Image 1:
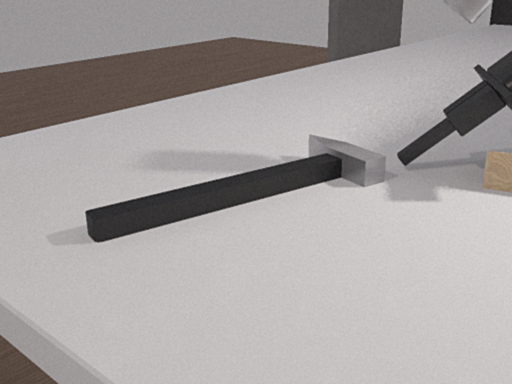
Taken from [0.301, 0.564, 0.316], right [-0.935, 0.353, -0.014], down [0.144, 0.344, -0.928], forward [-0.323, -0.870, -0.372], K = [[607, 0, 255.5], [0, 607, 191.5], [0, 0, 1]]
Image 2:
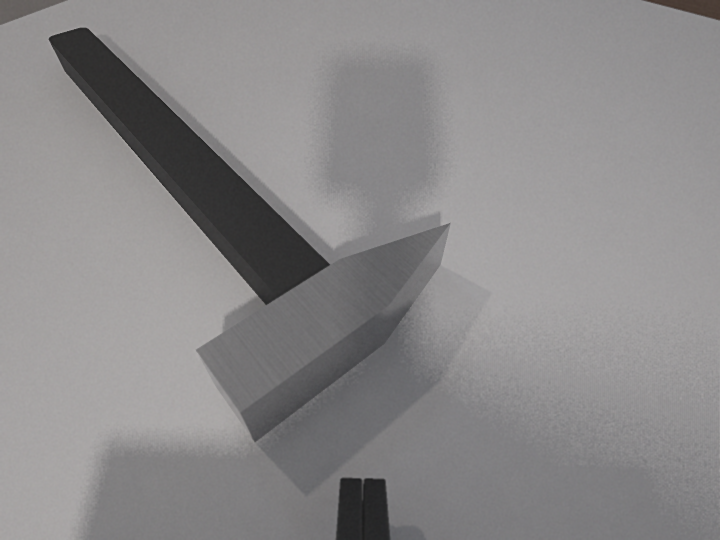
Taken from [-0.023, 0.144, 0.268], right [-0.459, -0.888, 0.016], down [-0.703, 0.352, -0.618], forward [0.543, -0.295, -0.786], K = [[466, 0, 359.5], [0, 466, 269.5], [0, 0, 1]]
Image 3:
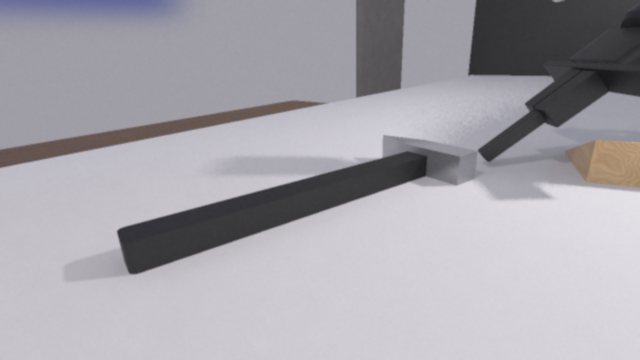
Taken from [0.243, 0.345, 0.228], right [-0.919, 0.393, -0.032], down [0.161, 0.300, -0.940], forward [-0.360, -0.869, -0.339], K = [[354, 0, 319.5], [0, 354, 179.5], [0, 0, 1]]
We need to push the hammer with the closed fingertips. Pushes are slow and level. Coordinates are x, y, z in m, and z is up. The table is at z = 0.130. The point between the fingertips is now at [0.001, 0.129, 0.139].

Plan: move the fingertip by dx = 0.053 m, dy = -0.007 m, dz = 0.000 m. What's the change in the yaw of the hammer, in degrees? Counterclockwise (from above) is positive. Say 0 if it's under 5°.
0
